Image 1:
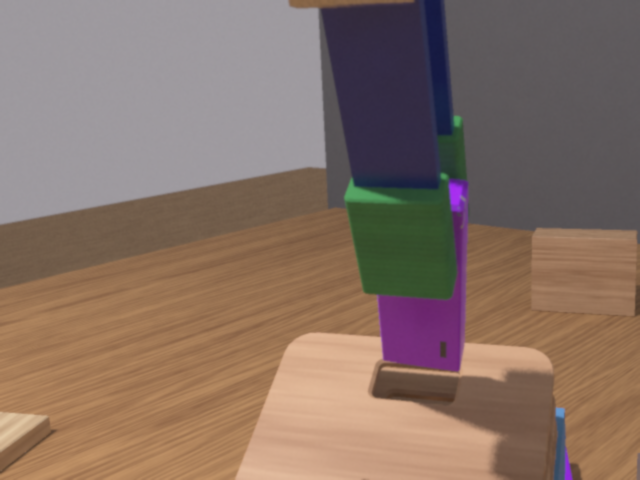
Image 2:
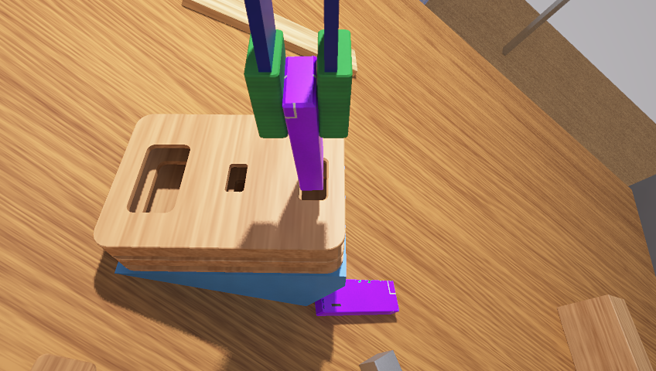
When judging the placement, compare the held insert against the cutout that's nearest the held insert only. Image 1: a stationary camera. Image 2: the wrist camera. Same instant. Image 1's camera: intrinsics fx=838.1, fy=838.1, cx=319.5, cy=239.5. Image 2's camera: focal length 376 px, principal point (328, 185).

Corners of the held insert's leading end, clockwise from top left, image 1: (392, 336), (461, 346), (456, 371), (386, 360)
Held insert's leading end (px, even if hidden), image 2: (312, 170)

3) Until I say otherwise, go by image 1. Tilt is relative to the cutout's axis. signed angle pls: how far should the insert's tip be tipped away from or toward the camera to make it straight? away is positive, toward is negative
-4°

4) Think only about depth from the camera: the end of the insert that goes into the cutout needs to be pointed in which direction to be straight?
Toward the camera
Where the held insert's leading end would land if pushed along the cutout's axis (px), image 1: (429, 381)
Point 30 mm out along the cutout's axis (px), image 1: (399, 312)

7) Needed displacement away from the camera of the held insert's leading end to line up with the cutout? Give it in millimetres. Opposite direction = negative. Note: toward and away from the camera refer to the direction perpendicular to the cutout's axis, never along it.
1.4
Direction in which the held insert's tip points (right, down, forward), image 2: [0.03, 0.45, 0.89]
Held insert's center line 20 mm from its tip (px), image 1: (422, 308)
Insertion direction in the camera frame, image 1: [0.21, 0.74, 0.64]
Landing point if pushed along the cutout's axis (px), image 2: (313, 185)
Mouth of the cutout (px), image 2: (313, 178)
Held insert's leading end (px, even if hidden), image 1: (423, 353)

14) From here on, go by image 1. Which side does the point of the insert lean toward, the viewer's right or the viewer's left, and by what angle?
The viewer's left, 6°
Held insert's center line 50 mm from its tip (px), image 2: (303, 104)
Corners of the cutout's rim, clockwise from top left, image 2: (301, 158), (327, 159), (326, 199), (298, 199)

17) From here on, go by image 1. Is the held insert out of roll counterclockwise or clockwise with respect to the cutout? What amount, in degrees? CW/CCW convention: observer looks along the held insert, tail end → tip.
Counterclockwise, 1°

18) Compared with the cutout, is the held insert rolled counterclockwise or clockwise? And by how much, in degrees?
Counterclockwise, 1°
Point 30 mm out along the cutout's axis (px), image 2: (311, 140)
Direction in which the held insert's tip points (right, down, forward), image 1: [0.10, 0.71, 0.70]
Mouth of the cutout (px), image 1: (415, 380)

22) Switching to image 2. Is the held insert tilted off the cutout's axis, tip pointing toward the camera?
No
